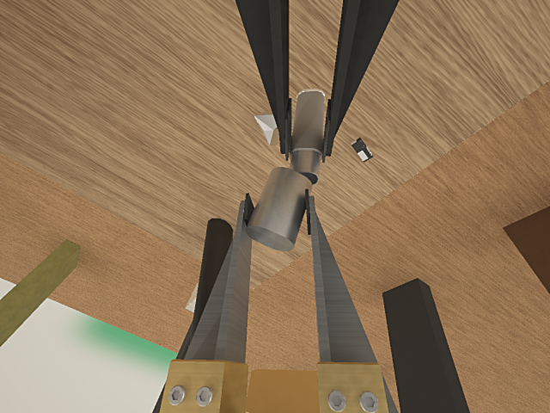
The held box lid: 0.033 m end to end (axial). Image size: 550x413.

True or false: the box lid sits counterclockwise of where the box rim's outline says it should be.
False.
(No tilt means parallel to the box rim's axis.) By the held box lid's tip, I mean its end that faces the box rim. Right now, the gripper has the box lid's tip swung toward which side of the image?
Right
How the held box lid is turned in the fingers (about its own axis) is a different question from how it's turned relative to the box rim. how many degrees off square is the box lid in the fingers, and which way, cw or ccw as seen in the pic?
29° cw
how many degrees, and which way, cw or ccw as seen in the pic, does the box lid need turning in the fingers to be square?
29° ccw
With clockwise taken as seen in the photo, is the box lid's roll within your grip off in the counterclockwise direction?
No
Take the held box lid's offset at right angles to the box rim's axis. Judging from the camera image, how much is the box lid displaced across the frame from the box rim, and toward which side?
6 mm toward the left
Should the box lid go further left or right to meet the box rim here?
right
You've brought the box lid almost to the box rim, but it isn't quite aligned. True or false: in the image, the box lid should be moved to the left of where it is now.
False
